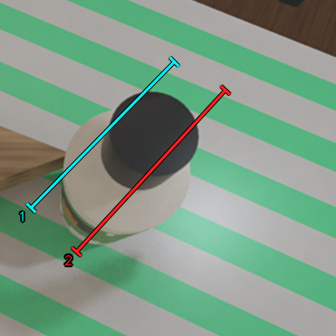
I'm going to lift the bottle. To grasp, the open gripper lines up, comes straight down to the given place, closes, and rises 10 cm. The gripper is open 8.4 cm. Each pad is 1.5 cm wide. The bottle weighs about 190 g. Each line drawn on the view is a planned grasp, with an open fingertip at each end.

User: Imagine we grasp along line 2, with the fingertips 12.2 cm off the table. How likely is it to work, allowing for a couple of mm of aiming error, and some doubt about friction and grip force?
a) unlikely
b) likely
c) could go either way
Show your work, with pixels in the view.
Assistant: Open fingertips: [76, 251] and [225, 90]
Way in: clear.
The fingers overlap it by 2.1 cm from their tips.
Width at the pads: 2.7 cm
Once gripped, the pads press on it about 5° from head-on.
Weight: about 190 g
Center of mass: [112, 187], 0.8 cm horizontally from the middle of where it's gripped
The pads can hold that.
Answer: b
